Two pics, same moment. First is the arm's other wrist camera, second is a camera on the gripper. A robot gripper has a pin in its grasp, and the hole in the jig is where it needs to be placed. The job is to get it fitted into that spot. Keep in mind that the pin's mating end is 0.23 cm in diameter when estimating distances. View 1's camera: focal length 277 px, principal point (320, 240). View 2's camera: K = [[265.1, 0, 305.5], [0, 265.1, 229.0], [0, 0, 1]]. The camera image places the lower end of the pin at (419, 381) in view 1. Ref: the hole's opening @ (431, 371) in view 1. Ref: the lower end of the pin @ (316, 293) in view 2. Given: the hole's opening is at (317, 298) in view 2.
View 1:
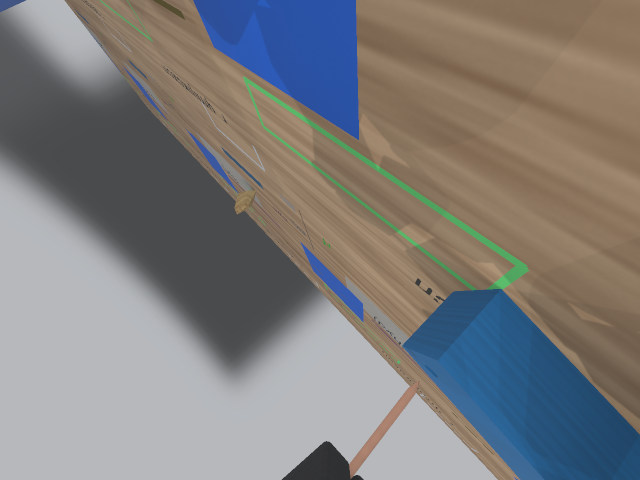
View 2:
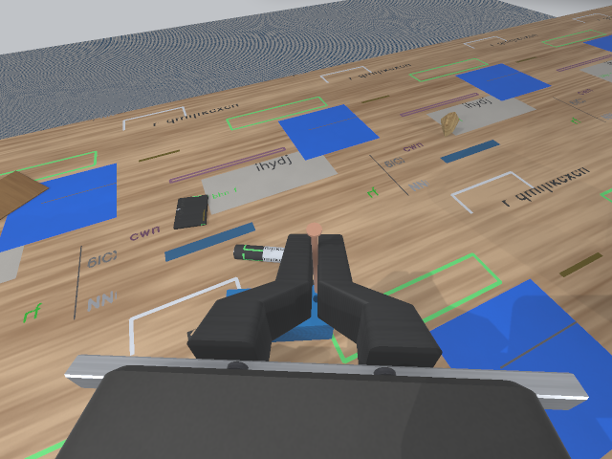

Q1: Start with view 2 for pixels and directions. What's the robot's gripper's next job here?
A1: Swing the pin's rear end 5° away from the viewer, pivoting on its tip. Move the pin 1.3 mm toward the viewer. Then push it straight in.
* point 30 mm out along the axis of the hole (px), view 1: (356, 455)
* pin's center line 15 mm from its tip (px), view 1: (385, 425)
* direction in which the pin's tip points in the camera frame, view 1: [0.71, -0.63, 0.30]
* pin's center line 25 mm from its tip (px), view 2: (316, 273)
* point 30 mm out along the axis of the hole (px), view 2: (317, 271)
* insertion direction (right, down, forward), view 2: [0.03, 0.61, 0.79]
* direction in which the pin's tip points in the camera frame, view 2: [0.05, 0.54, 0.84]
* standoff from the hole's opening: 4.3 mm
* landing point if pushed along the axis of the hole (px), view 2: (316, 296)
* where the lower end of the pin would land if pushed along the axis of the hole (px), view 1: (429, 370)
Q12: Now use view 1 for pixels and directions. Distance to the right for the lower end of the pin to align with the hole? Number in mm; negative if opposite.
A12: 0.5
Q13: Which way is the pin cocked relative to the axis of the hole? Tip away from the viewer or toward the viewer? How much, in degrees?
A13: away, 4°
